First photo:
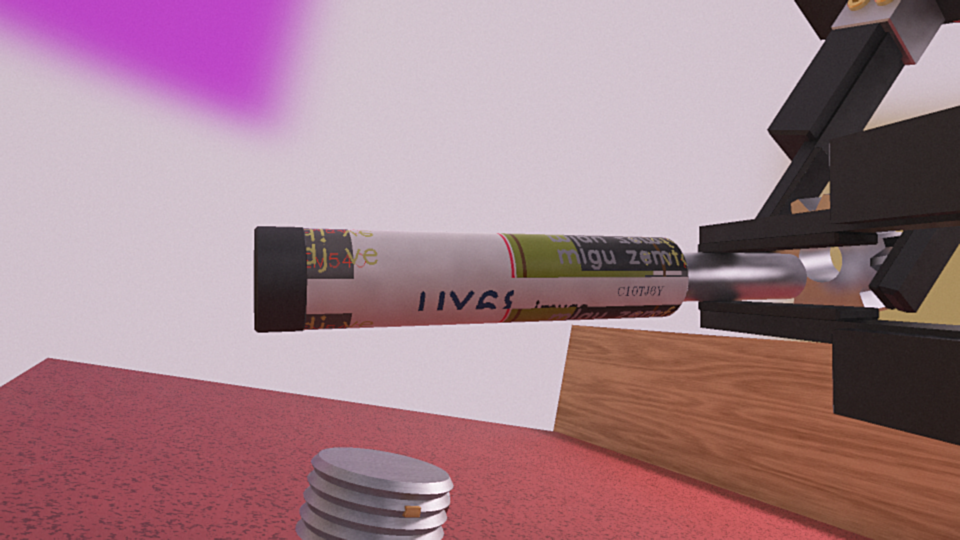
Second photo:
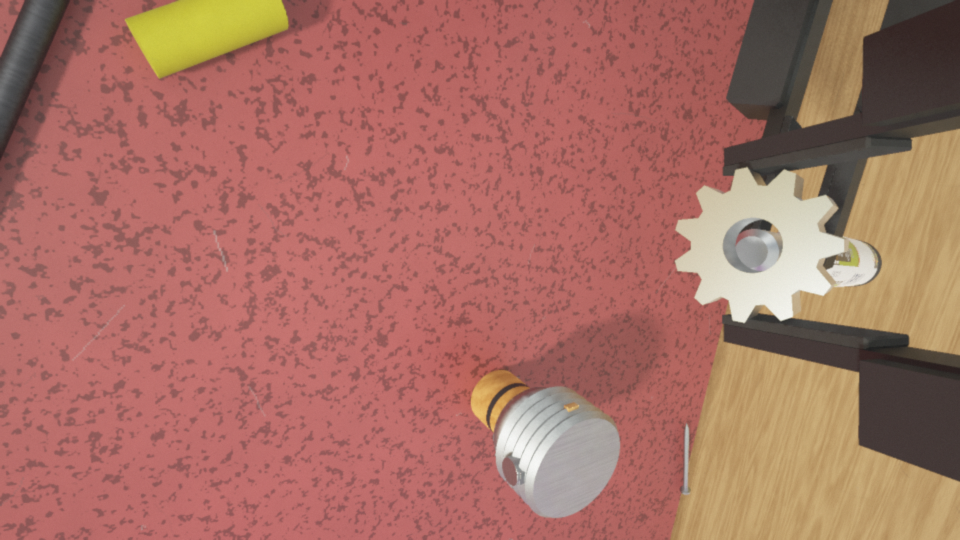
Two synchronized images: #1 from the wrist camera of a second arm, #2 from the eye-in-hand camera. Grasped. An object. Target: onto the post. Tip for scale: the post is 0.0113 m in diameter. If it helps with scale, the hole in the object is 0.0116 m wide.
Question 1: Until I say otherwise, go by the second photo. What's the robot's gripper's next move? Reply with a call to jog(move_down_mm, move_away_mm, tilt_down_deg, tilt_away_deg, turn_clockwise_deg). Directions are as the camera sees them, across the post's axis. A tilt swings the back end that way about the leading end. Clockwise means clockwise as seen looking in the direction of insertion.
jog(1.9, 4.5, -2, 7, 0)
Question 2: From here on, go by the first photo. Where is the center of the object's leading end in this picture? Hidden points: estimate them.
(819, 259)
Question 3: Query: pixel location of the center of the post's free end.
(792, 276)
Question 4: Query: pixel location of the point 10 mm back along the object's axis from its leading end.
(846, 255)
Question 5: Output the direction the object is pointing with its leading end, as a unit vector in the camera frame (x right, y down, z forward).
[-0.92, 0.12, -0.38]
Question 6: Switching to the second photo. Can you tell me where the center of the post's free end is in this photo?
(750, 252)
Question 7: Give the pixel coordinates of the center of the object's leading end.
(763, 245)
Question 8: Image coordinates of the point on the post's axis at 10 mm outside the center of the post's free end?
(736, 250)
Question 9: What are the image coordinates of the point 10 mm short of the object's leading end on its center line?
(753, 245)
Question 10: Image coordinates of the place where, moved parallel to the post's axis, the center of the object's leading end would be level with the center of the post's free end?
(772, 246)
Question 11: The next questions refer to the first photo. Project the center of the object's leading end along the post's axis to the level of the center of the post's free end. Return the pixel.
(800, 259)
